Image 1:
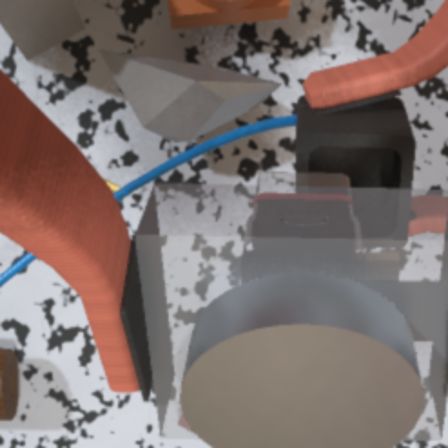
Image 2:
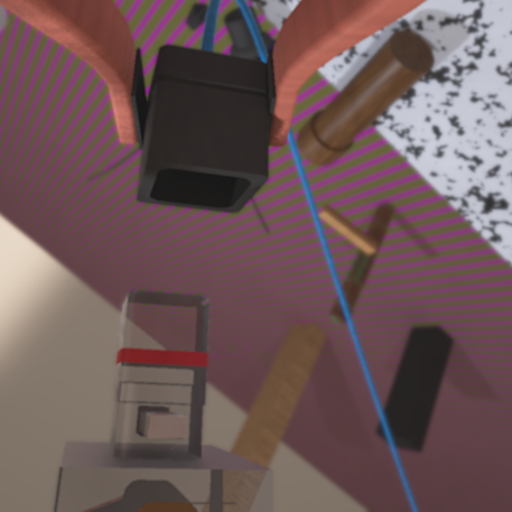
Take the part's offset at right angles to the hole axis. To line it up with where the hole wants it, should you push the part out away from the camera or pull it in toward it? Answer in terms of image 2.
Pull in
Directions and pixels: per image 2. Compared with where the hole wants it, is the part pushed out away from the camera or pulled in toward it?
Pushed out
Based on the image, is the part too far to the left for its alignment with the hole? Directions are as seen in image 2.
Yes
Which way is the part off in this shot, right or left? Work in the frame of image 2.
It's off to the left.
